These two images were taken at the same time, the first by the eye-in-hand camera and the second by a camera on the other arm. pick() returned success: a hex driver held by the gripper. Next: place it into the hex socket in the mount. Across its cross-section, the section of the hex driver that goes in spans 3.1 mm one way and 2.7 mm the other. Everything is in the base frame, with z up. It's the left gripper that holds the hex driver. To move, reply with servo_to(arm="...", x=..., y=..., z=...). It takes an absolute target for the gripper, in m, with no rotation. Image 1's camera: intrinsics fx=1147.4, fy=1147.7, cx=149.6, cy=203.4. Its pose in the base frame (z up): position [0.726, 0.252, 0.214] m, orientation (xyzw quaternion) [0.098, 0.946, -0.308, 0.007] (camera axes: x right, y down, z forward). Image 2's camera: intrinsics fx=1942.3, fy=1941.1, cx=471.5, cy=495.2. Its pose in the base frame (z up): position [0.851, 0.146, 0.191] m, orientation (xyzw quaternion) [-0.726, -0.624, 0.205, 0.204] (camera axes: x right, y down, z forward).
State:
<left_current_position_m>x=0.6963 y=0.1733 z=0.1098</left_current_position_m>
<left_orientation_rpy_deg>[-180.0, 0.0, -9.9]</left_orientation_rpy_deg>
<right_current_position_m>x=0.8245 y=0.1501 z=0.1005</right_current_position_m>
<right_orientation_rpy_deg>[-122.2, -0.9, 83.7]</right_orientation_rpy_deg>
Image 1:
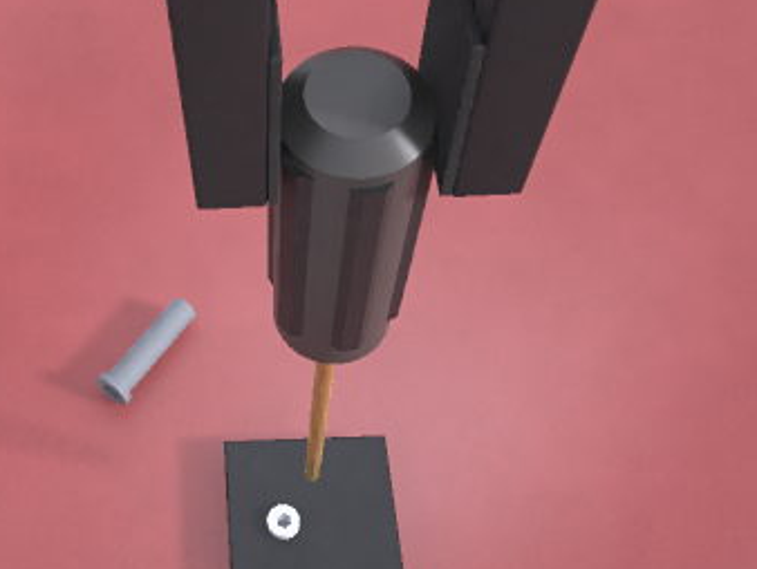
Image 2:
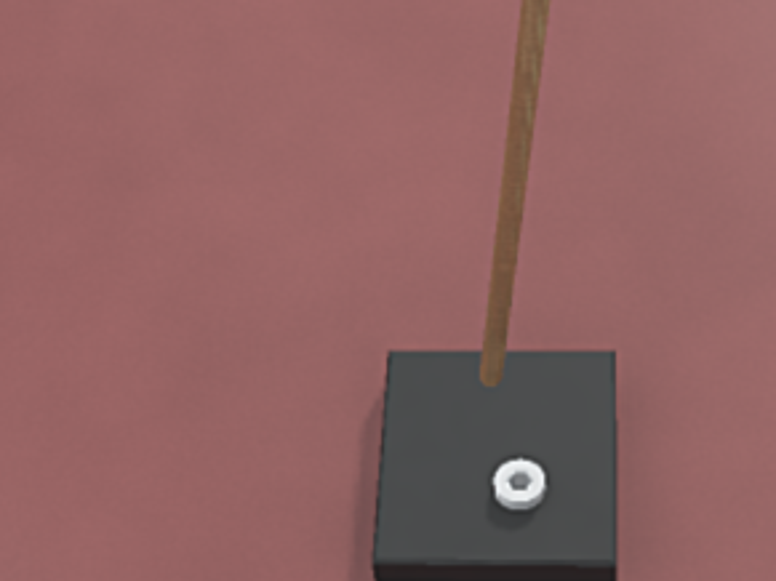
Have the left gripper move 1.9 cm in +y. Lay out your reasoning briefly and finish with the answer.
Now at x=0.6963 y=0.1733 z=0.1098
Move by x=0.0000 y=0.0190 z=0.0000
x: 0.6963 + 0.0000 = 0.6963
y: 0.1733 + 0.0190 = 0.1923
z: 0.1098 + 0.0000 = 0.1098
Answer: servo_to(arm="left", x=0.6963, y=0.1923, z=0.1098)

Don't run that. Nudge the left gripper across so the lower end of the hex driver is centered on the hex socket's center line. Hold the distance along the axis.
servo_to(arm="left", x=0.7028, y=0.1760, z=0.1098)
